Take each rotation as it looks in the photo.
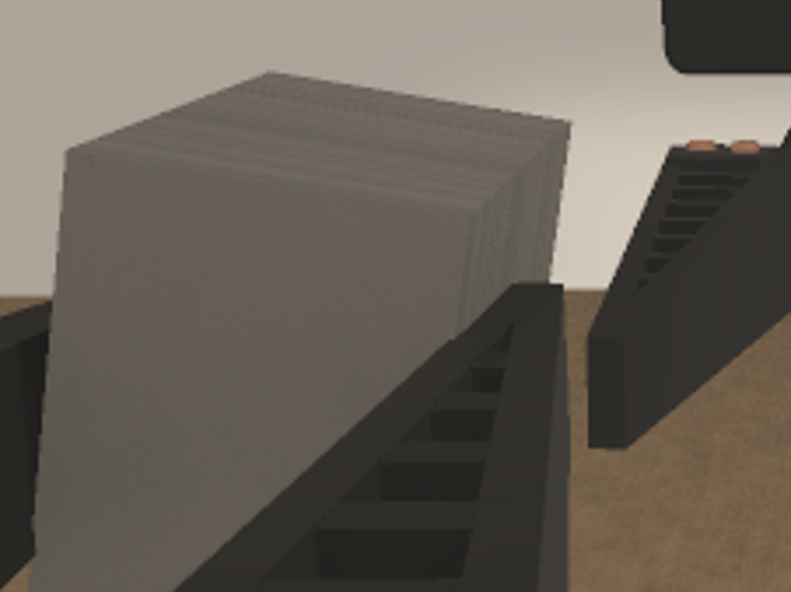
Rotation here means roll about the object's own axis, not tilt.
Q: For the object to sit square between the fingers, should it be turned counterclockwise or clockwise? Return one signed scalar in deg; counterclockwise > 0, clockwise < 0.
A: 10.3
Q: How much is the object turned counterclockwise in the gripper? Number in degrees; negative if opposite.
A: -10.3
